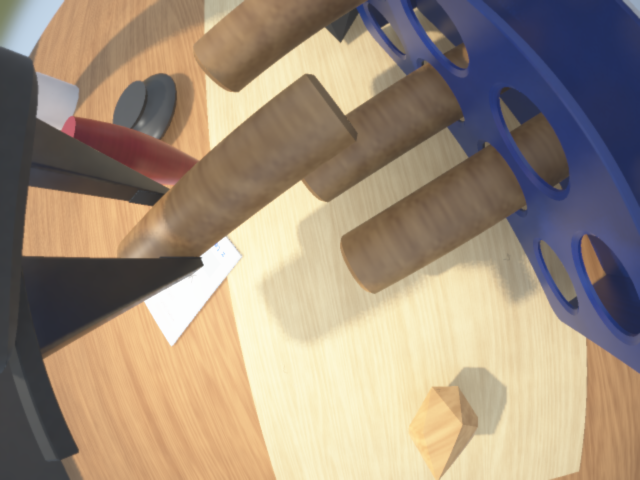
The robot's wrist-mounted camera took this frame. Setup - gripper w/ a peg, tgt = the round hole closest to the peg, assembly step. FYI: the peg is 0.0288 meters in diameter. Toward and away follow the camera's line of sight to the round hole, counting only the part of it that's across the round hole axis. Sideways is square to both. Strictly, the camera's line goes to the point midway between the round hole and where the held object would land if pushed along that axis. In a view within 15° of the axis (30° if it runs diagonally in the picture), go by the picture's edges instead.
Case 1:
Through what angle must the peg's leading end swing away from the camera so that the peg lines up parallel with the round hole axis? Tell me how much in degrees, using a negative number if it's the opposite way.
-2

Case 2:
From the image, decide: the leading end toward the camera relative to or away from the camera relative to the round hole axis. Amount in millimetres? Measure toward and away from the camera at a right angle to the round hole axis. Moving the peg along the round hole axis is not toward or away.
4.7 mm away

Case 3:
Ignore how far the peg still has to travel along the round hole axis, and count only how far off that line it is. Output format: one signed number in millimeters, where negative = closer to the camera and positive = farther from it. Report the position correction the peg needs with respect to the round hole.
-4.7

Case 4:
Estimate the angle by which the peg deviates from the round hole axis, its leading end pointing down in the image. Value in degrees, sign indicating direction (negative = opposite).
-1

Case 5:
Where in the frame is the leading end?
[336, 103]

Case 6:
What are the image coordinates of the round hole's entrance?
[433, 29]

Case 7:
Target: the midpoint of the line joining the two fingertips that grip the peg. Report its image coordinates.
[184, 231]

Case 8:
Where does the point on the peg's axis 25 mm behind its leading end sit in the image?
[277, 146]

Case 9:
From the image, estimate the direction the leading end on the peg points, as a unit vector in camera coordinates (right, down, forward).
[0.80, -0.52, -0.29]

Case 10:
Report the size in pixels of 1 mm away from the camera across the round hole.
1.0

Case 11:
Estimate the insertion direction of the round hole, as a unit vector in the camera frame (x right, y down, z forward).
[0.81, -0.50, -0.31]

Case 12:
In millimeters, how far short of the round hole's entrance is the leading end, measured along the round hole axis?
40.7 mm

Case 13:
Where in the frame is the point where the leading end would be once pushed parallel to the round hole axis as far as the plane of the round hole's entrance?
[435, 41]
